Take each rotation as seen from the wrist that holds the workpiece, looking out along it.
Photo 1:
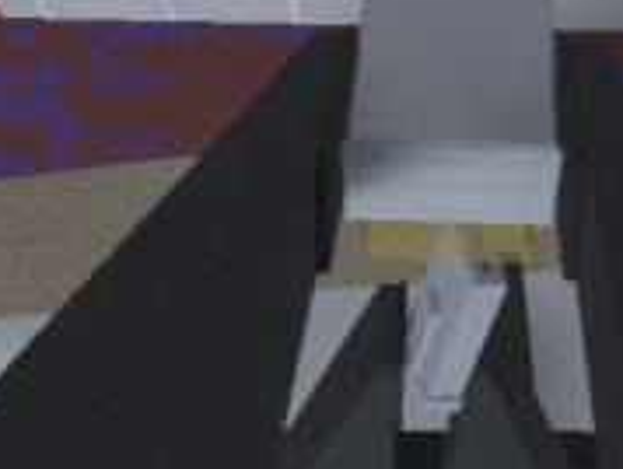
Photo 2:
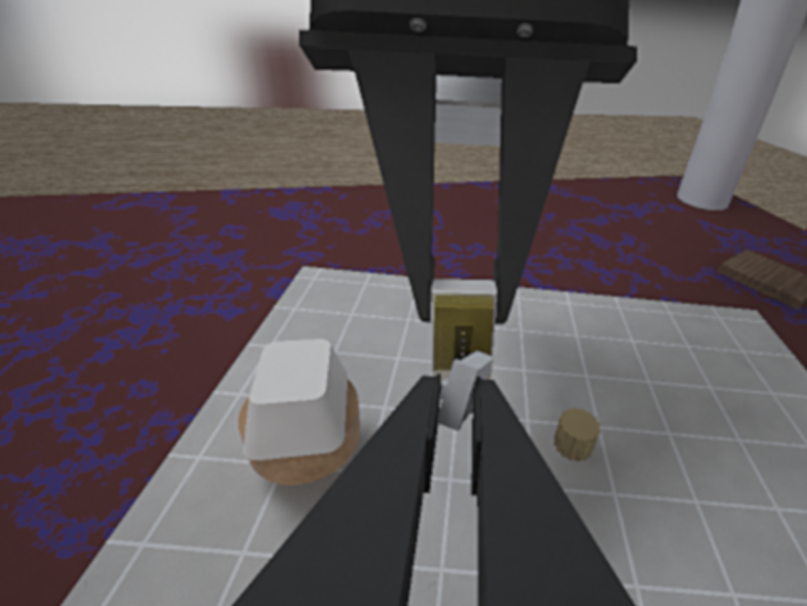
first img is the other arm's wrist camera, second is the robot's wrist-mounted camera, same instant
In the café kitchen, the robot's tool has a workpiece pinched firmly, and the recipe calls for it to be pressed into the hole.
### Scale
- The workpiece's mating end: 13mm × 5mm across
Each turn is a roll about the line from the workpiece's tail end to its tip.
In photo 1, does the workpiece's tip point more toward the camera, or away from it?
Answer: Toward
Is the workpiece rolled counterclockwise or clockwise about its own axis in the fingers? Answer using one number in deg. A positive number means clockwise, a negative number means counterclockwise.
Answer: 13
